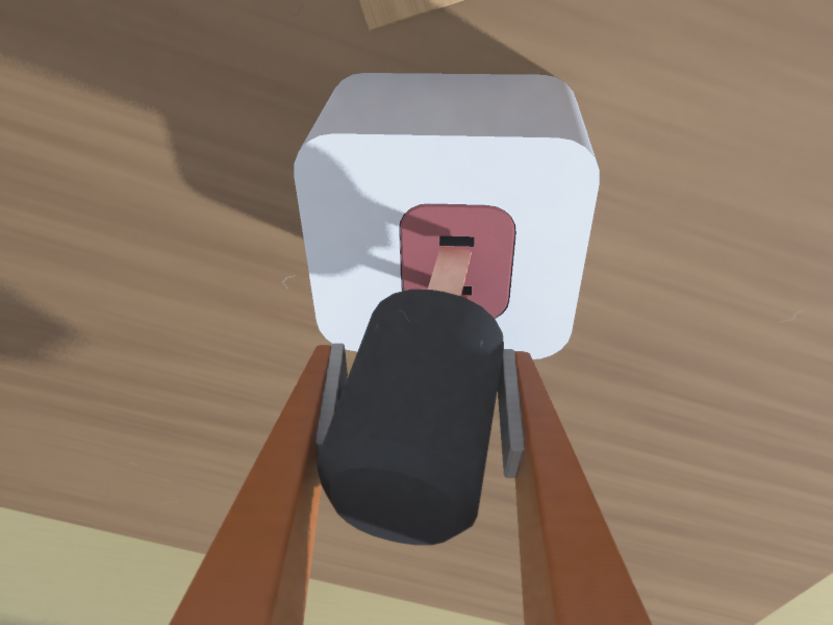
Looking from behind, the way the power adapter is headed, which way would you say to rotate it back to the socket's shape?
Counterclockwise.

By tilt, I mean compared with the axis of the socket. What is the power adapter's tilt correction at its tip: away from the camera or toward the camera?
The tip needs 6.7° away from the camera.

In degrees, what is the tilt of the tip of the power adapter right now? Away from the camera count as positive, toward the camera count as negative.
-6.7°

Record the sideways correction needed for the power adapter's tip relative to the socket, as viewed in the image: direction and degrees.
Left, 7.2°

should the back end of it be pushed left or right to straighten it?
right

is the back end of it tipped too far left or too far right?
left
